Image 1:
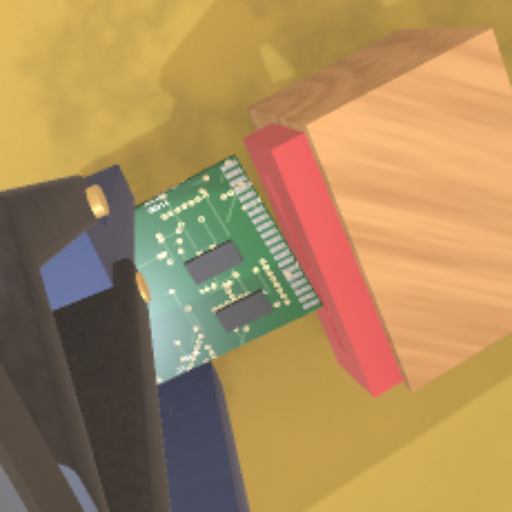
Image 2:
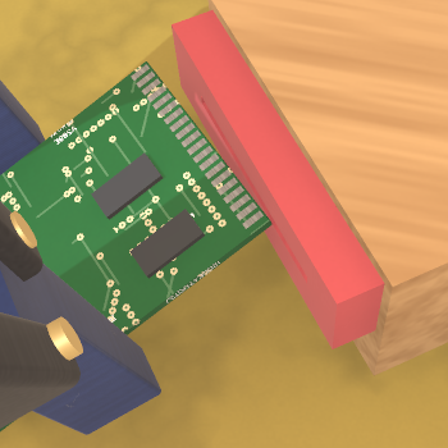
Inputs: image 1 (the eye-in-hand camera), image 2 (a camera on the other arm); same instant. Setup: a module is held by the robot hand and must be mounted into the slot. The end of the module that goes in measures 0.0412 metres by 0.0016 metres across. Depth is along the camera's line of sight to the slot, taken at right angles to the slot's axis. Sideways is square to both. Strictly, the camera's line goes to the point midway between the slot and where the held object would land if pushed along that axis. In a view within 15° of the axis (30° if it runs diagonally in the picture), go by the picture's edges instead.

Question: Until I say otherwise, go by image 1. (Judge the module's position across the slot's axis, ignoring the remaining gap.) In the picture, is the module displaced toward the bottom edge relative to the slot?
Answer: No

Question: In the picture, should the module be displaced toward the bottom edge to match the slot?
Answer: Yes

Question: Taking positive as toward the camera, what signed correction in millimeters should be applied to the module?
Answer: -6.2 mm

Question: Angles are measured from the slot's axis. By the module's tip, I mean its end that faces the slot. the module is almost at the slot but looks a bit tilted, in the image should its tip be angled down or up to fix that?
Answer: its tip should be angled up.

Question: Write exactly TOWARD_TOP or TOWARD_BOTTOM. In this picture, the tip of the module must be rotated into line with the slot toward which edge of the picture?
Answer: TOWARD_TOP

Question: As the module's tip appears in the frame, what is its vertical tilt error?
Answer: Tip tilted down

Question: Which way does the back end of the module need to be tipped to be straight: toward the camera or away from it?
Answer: The back end needs to be tipped toward the camera.
